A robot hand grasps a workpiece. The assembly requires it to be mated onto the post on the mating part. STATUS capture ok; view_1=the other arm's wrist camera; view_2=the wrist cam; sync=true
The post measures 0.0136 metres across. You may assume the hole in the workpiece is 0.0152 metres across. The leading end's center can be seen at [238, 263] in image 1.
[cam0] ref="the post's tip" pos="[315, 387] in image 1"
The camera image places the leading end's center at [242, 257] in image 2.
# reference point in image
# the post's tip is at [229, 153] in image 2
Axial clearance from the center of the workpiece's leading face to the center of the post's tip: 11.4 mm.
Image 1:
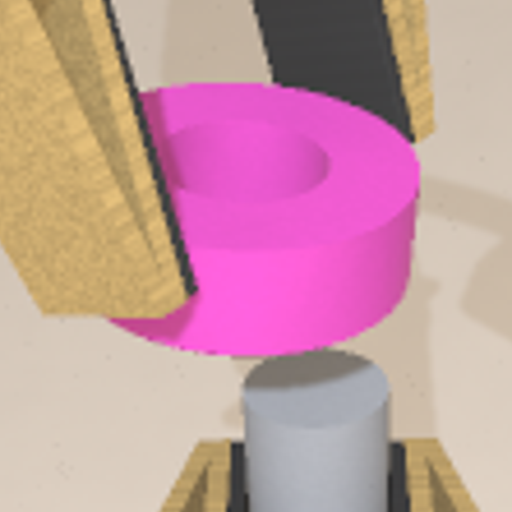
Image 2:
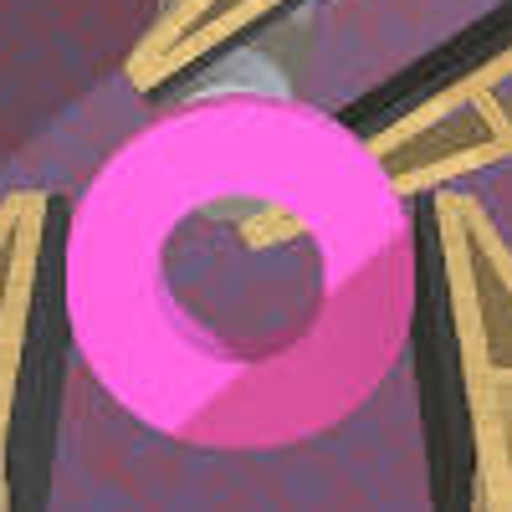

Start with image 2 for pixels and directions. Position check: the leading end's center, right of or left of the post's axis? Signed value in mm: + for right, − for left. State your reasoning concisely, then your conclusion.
Leading end at [242, 257], post at [229, 153]
Gap along the axis ≈ 11.4 mm
Pushed straight on, it lands at [242, 225]
Its miss has a component of 12.6 px right
Scale that way ≈ 10.18 px/mm
Offset = 12.6 / 10.18 = 1.2 mm
Final answer: +1.2
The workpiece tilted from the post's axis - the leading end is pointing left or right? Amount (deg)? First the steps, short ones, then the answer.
Leading end at [242, 257]
10 mm back along its center line: [240, 279]
If it were straight, that would be at [242, 289]
The difference has a component of 2.4 px left
At about 11.36 px/mm, that's 2.4 / 11.36 = 0.2 mm
Its back end leans asin(0.2 / 10) = 1° that way, so its leading end points right
Final answer: right, 1 degree
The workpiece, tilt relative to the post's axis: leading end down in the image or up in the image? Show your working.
Leading end at [242, 257]
10 mm back along its center line: [240, 279]
If it were straight, that would be at [242, 289]
The difference has a component of 9.4 px up in the image
At about 10.86 px/mm, that's 9.4 / 10.86 = 0.9 mm
Its back end leans asin(0.9 / 10) = 5° that way, so its leading end points down in the image
Final answer: down
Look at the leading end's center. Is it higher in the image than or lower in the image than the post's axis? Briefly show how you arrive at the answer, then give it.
Leading end at [242, 257], post at [229, 153]
Gap along the axis ≈ 11.4 mm
Pushed straight on, it lands at [242, 225]
Its miss has a component of 71.7 px down in the image
Scale that way ≈ 9.87 px/mm
Offset = 71.7 / 9.87 = 7.3 mm
Final answer: lower
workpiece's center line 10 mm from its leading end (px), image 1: [242, 162]
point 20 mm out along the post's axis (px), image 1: [310, 189]
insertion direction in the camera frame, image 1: [0.02, 0.80, 0.61]
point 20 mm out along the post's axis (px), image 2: [228, 205]
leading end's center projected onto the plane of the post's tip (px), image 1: [244, 370]
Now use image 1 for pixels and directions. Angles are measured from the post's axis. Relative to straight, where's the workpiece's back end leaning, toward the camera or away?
It's leaning toward the camera.
